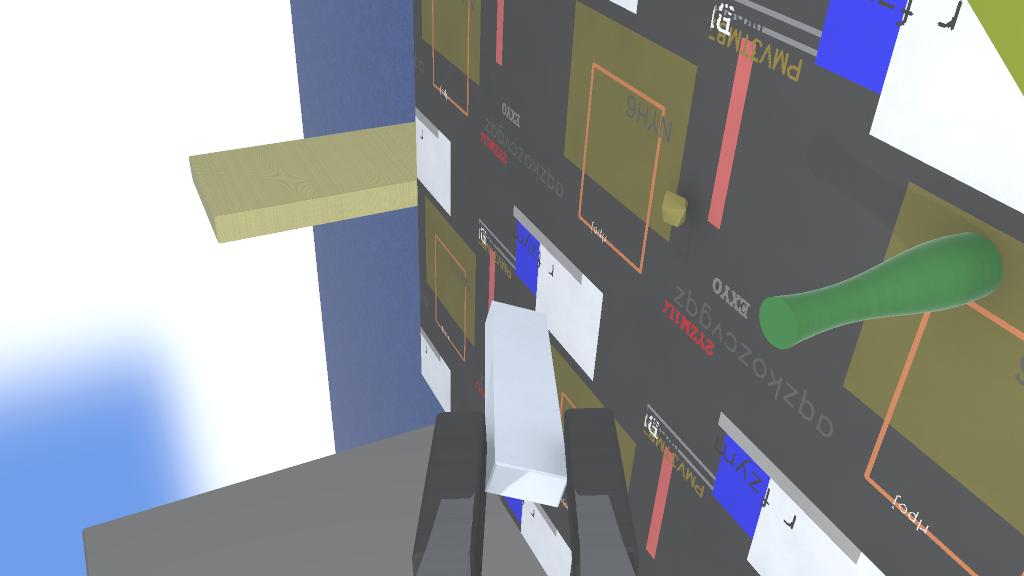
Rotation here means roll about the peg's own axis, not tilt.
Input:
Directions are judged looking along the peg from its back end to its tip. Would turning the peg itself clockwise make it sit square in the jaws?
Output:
no
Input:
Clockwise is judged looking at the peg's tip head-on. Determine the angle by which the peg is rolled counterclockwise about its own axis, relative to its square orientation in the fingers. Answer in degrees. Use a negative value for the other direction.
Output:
18
